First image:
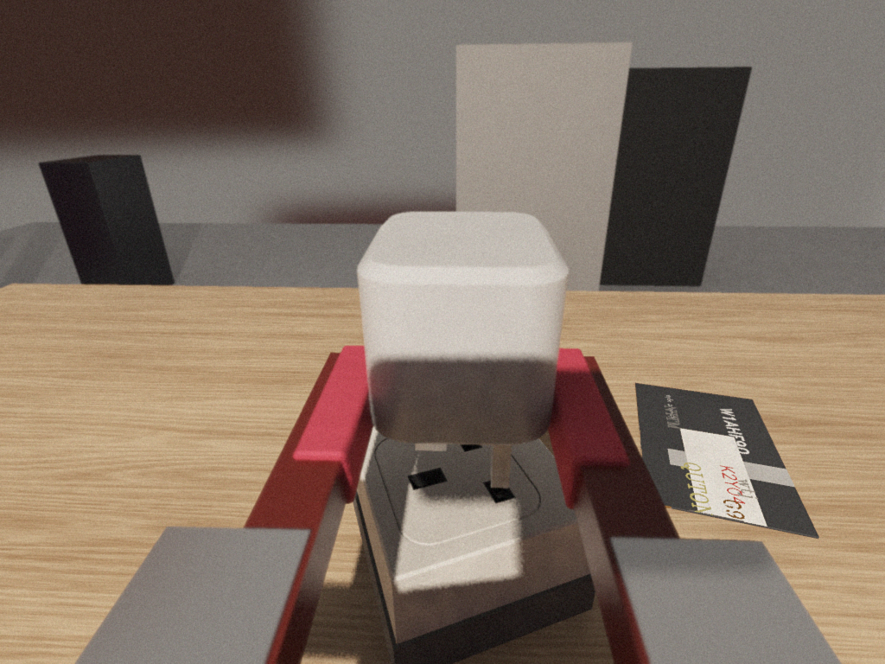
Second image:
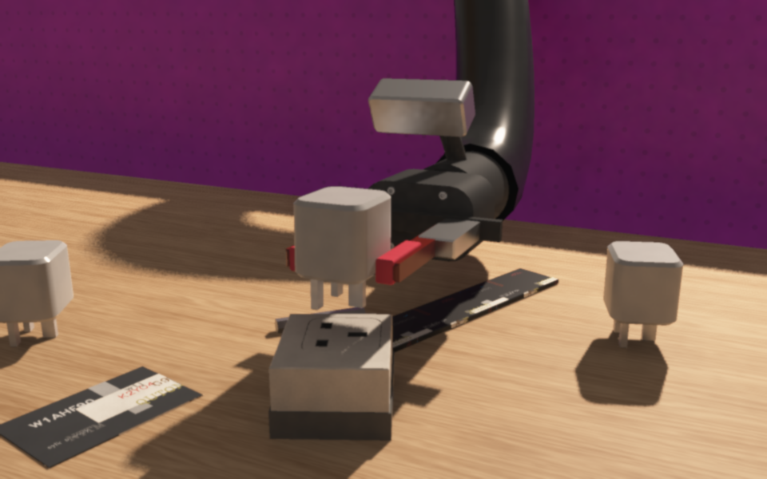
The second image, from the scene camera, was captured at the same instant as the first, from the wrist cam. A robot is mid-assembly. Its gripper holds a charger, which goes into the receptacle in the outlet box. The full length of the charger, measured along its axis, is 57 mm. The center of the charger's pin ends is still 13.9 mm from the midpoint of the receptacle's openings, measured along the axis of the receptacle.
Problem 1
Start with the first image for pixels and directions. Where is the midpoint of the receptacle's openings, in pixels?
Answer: (452,472)
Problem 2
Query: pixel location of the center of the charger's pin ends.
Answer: (460,447)
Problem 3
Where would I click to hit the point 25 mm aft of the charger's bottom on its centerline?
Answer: (461,366)
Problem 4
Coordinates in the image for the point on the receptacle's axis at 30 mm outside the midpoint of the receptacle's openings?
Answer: (452,382)
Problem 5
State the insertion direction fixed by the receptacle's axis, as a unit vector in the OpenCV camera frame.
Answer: [0.01, 0.90, 0.43]
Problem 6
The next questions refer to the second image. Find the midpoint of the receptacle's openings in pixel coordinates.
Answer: (342,334)
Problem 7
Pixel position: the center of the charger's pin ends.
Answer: (343,304)
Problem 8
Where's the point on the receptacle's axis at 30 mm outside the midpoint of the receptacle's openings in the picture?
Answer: (341,279)
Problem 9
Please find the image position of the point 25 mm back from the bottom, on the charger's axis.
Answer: (343,257)
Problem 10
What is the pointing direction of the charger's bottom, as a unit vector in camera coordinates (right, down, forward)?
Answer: [-0.01, 0.97, 0.26]
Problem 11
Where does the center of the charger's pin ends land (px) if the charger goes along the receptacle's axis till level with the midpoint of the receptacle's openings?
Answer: (344,329)
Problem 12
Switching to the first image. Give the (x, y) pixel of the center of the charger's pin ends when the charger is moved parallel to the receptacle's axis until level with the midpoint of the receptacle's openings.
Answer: (459,487)
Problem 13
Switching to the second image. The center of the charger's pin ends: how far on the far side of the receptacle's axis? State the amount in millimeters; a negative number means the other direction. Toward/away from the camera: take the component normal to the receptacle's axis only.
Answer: 6.5
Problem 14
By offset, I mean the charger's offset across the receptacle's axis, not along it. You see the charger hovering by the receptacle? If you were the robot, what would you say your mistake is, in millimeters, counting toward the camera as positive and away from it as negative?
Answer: -6.5 mm
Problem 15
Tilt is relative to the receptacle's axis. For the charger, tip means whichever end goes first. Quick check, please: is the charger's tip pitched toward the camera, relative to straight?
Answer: Yes
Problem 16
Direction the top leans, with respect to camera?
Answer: Away from the camera.
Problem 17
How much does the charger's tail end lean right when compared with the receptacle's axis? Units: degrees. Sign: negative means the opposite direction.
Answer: 1
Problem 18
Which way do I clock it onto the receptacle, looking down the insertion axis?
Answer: Counterclockwise
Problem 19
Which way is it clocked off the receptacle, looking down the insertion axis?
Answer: Clockwise
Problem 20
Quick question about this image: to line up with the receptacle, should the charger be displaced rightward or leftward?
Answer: It should be displaced leftward.
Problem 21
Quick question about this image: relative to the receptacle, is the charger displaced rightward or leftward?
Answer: It's displaced rightward.
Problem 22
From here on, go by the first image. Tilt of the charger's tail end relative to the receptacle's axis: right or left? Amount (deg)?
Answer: 0°
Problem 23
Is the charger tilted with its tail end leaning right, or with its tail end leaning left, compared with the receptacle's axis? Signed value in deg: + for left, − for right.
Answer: 0
